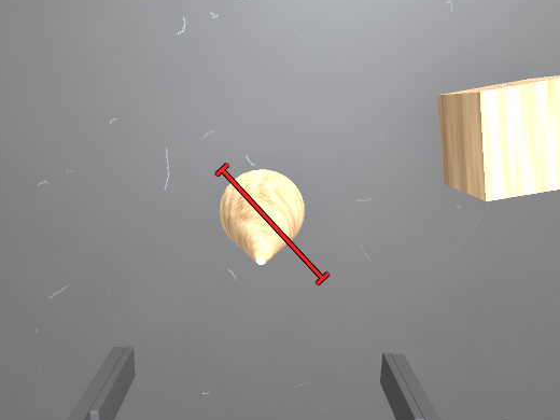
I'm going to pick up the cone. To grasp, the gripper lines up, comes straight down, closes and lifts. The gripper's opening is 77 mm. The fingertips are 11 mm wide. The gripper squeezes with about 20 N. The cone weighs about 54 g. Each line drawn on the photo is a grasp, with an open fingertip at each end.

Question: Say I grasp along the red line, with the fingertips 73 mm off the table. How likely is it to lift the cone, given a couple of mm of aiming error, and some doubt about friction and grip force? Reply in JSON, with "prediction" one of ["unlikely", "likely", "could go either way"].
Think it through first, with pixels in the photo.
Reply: Open fingertips: (222, 169) and (322, 278)
Way in: clear.
The fingers overlap it by 12 mm from their tips.
They meet a corner or a slope.
That's too steep for friction to hold.
Answer: {"prediction": "unlikely"}
